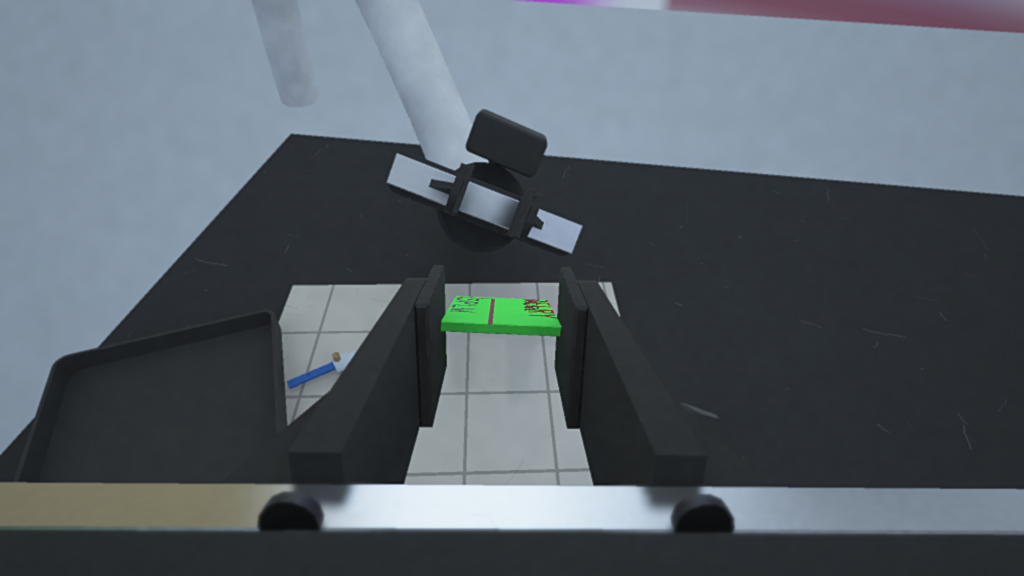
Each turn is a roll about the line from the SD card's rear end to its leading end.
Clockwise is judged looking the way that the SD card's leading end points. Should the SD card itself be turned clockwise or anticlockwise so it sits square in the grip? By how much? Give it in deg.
anticlockwise, 2°
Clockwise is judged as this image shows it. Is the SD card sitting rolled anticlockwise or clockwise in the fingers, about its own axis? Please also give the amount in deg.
clockwise, 2°
